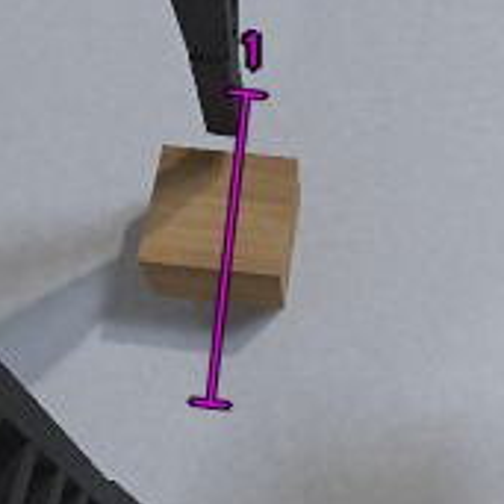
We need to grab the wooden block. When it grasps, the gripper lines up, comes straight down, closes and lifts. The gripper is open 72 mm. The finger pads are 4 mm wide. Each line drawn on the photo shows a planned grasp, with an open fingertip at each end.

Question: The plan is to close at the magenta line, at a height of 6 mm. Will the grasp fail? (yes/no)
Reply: no
